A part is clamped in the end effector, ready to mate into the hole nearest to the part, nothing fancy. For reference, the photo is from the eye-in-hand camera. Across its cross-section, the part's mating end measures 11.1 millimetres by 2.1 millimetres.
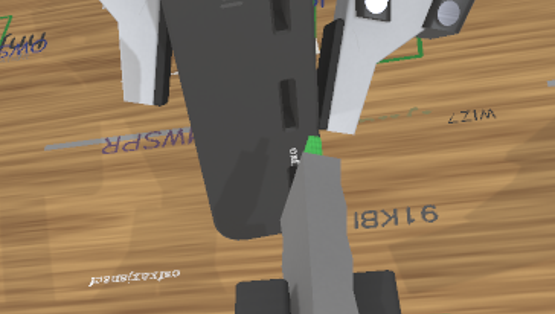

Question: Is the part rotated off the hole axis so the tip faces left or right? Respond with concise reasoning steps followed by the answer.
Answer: Tip at (306, 160)
30 mm back along its center line: (315, 286)
If it were straight, that would be at (341, 283)
The difference has a component of 25.5 px left
At about 6.53 px/mm, that's 25.5 / 6.53 = 3.9 mm
Its tail end leans asin(3.9 / 30) = 7° that way, so its tip points right
Answer: right
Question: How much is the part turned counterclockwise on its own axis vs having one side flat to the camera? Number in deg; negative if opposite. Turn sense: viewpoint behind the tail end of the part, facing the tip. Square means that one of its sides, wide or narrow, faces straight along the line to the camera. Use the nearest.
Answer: -19
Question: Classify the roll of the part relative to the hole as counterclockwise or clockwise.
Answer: clockwise
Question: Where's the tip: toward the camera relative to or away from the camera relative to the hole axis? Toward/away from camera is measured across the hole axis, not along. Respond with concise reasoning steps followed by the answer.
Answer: Tip at (306, 160), hole at (288, 106)
Gap along the axis ≈ 25.3 mm
Pushed straight in, it lands at (284, 81)
Its miss has a component of 24.6 px toward the camera
Scale that way ≈ 4.28 px/mm
Offset = 24.6 / 4.28 = 5.7 mm
Answer: toward
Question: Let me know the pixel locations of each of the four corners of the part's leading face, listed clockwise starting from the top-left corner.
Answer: (309, 135), (320, 137), (304, 183), (294, 181)
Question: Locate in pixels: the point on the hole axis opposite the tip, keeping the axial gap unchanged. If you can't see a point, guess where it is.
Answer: (310, 184)
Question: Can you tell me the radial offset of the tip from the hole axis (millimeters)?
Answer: 5.8 mm
